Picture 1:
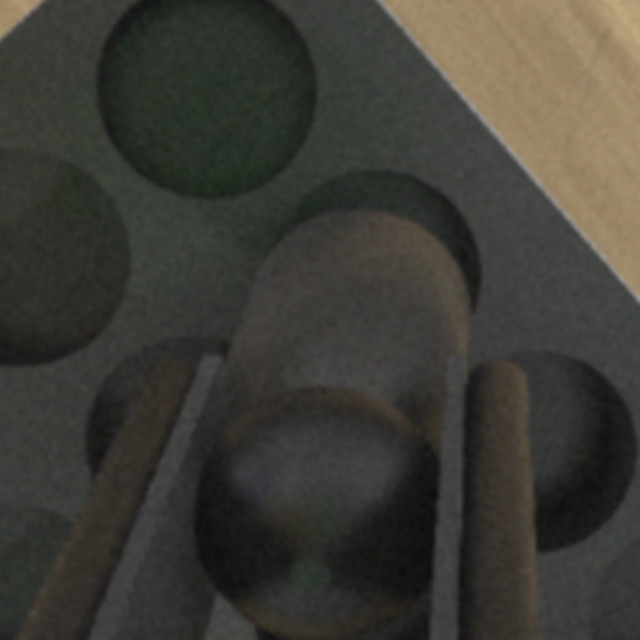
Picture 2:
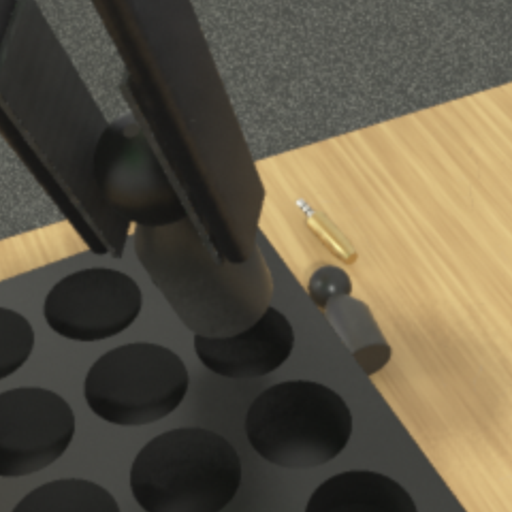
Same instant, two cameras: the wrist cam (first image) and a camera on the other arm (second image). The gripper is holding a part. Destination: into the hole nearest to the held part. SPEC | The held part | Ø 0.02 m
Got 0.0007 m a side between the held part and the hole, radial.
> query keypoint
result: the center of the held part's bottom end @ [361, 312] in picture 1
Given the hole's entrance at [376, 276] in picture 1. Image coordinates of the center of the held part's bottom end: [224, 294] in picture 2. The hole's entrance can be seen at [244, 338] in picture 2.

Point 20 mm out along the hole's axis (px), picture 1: [394, 292]
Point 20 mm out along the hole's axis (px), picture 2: [238, 273]
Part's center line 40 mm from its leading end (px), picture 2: [153, 169]
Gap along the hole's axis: 15.7 mm
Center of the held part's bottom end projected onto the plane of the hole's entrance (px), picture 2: [229, 344]
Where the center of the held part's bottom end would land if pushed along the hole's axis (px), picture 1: [350, 297]
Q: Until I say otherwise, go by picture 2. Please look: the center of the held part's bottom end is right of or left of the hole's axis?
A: Left
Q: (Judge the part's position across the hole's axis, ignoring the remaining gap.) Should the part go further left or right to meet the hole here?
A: right
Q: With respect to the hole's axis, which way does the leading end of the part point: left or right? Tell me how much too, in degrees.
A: Right, 13°
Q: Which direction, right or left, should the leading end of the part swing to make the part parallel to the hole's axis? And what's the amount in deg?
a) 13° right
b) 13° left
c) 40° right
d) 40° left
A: b
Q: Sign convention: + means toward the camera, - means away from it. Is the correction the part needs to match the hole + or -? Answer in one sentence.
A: The correction is -.
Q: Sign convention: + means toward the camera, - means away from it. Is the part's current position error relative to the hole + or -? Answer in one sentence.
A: The error is +.
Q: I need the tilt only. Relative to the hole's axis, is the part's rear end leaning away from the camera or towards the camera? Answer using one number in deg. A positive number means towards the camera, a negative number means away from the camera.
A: 12
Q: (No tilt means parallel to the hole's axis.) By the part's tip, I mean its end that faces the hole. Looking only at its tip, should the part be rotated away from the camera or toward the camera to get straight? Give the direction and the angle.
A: Toward the camera, 12°
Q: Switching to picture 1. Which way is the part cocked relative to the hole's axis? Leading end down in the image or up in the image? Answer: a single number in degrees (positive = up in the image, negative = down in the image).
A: 15
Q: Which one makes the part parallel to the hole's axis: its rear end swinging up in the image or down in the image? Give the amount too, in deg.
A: Up, 15°
